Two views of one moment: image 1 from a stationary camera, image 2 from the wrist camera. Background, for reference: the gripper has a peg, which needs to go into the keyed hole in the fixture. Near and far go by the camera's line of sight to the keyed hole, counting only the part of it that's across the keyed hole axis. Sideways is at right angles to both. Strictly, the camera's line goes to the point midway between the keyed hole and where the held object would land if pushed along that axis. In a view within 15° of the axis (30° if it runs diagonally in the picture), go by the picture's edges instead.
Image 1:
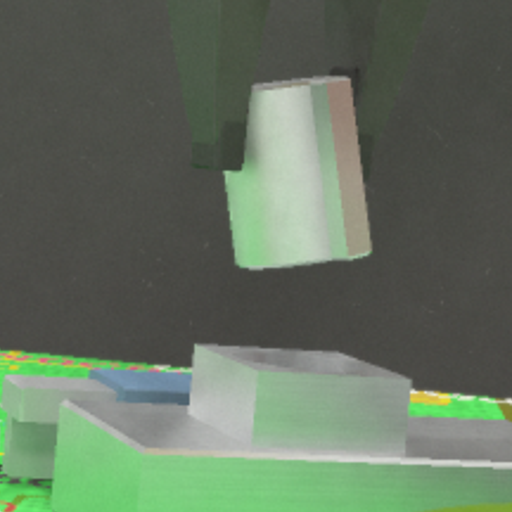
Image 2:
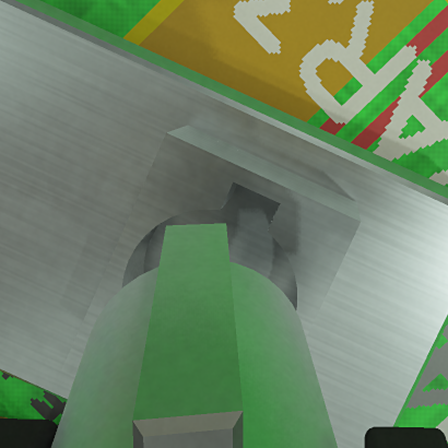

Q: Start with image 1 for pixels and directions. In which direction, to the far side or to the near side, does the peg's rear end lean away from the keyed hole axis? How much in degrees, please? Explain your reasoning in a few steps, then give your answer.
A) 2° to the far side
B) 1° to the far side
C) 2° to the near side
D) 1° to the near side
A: If it were straight, the peg would be seen about 86° from end-on
It's seen about 84° from end-on
Its rear end leans 86 - 84 = 2° to the near side, so its leading end points to the far side
So: C
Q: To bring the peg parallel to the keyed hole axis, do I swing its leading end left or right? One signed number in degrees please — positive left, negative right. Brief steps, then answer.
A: Leading end at [300, 258]
30 mm back along its center line: [279, 98]
If it were straight, that would be at [315, 97]
The difference has a component of 35.1 px left
At about 5.4 px/mm, that's 35.1 / 5.4 = 6.5 mm
Its rear end leans asin(6.5 / 30) = 13° that way, so its leading end points right
So: 13
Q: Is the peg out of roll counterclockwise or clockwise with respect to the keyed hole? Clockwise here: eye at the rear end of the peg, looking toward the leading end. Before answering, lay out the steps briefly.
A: Across its leading end, its midline runs from [256, 268] to [341, 248]
Matched to the keyed hole, that would run from [243, 267] to [355, 249]
So it's rolled about 24° counterclockwise
So: counterclockwise
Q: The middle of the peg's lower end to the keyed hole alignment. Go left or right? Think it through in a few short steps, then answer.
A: Leading end at [300, 258], keyed hole at [300, 361]
Gap along the axis ≈ 19.1 mm
Pushed straight in, it lands at [290, 361]
Its miss has a component of 9.7 px left
Scale that way ≈ 5.38 px/mm
Offset = 9.7 / 5.38 = 1.8 mm
So: right
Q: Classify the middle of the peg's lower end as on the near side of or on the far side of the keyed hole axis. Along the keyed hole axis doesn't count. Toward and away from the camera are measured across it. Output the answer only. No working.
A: near side
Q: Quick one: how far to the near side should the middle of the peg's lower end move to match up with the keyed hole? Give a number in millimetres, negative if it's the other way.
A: -1.6
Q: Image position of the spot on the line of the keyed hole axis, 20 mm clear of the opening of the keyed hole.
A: [310, 254]
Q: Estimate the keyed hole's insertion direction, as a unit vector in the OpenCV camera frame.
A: [-0.09, 1.00, 0.00]
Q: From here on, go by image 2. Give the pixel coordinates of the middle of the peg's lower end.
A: [198, 358]
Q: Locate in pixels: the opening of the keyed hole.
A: [209, 296]
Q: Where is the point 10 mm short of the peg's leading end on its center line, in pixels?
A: [197, 415]
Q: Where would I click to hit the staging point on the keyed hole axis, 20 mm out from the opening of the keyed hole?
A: [175, 359]
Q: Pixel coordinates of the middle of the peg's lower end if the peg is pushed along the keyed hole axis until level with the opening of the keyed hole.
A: [226, 297]
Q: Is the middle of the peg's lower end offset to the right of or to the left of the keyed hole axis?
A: right
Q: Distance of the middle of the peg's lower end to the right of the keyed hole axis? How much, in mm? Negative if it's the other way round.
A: 2.2
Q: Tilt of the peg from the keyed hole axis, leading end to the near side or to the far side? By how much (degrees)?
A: 1° to the near side
